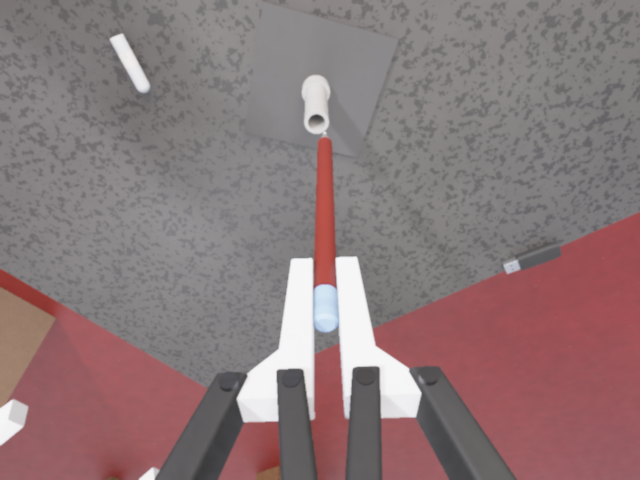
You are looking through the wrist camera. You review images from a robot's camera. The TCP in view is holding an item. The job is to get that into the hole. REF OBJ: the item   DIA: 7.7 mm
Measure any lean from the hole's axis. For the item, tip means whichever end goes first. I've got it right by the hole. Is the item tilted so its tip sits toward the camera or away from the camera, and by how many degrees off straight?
Tip away from the camera, 3°

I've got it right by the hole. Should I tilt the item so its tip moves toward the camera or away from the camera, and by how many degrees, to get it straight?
Tip toward the camera, 3°

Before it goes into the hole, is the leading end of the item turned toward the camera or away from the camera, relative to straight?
away

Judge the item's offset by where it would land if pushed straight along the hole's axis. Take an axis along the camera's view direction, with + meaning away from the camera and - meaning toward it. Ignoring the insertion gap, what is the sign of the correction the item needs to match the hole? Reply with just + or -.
-

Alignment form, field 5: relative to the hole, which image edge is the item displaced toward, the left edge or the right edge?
Right edge

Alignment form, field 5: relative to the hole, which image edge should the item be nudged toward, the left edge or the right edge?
Left edge

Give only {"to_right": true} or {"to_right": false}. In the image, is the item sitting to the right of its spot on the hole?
{"to_right": true}
